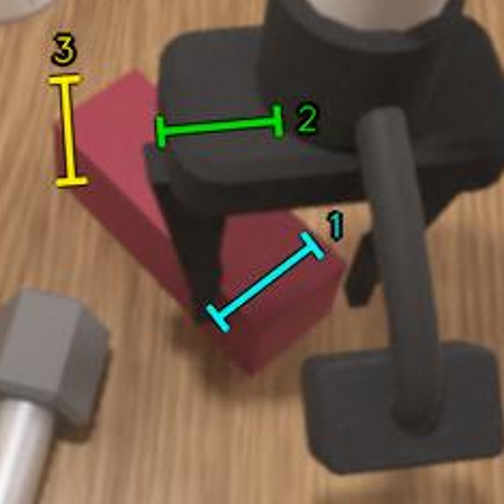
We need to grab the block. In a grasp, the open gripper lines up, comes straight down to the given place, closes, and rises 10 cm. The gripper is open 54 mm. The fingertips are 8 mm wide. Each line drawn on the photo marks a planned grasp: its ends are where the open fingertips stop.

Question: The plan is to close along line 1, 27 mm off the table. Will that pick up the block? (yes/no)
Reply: yes
